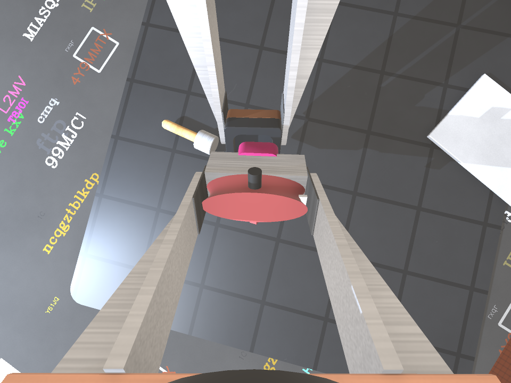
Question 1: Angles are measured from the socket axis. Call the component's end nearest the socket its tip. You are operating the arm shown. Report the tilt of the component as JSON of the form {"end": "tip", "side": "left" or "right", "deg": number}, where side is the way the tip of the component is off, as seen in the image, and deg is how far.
{"end": "tip", "side": "right", "deg": 2}
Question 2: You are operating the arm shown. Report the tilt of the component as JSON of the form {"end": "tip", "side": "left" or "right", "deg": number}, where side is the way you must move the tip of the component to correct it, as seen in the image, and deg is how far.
{"end": "tip", "side": "left", "deg": 2}
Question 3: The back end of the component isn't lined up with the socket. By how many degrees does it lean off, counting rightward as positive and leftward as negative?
-2°
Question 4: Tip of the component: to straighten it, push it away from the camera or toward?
Toward
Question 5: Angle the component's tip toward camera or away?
toward
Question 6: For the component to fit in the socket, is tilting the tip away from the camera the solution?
No
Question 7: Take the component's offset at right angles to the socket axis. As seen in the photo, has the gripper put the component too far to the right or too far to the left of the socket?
It has put it too far to the right.
